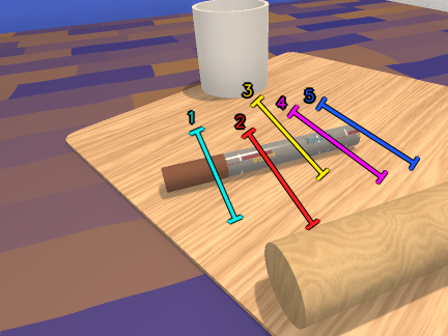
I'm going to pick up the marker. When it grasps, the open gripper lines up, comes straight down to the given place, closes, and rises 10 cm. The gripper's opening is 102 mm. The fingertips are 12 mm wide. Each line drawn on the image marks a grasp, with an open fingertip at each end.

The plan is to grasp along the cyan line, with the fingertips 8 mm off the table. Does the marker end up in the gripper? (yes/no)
yes
